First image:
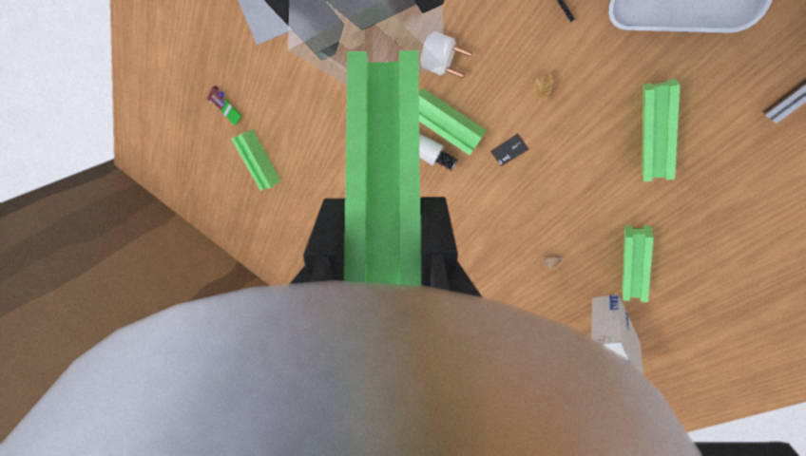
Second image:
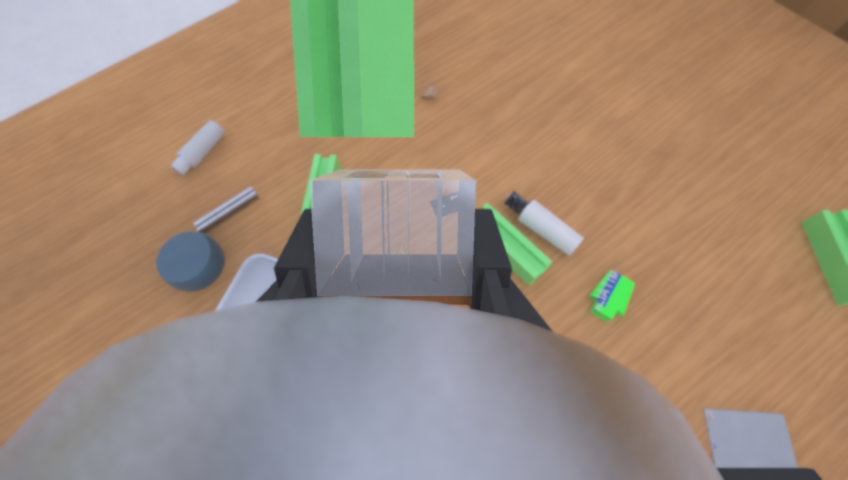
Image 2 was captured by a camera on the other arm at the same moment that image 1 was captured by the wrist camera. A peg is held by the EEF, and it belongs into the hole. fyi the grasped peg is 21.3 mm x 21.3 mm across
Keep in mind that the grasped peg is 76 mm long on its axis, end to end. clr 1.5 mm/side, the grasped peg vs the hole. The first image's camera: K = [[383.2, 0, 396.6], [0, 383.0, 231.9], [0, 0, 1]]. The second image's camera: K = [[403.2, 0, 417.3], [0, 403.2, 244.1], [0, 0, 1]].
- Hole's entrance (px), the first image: (368, 57)
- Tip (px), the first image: (384, 70)
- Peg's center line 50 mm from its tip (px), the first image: (384, 221)
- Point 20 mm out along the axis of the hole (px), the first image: (368, 111)
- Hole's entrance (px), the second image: (396, 173)
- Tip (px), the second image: (358, 136)
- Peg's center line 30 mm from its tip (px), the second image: (353, 11)
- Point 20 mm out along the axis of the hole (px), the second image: (395, 99)
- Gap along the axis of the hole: 10 mm
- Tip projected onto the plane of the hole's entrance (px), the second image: (359, 175)
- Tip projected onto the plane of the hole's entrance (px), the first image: (384, 42)
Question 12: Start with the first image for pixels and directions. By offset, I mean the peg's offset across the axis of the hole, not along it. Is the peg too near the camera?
Yes
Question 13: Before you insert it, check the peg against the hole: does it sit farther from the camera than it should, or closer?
Closer
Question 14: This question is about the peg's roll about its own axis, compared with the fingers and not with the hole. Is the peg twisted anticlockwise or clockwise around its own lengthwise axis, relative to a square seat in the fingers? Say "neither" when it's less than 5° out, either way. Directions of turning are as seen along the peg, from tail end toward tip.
neither
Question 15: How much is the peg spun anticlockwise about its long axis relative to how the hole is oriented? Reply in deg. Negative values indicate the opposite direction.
-33.6
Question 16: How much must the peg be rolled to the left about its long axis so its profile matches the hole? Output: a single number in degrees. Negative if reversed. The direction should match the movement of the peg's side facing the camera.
33.6
